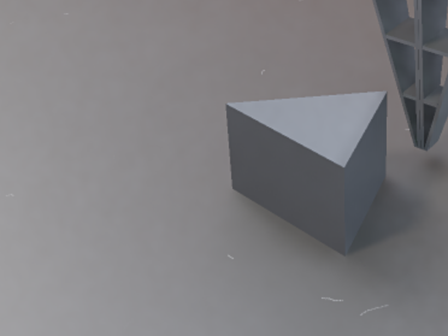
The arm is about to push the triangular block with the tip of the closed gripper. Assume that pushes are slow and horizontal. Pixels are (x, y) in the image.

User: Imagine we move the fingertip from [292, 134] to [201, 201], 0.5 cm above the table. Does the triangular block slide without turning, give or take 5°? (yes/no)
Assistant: no
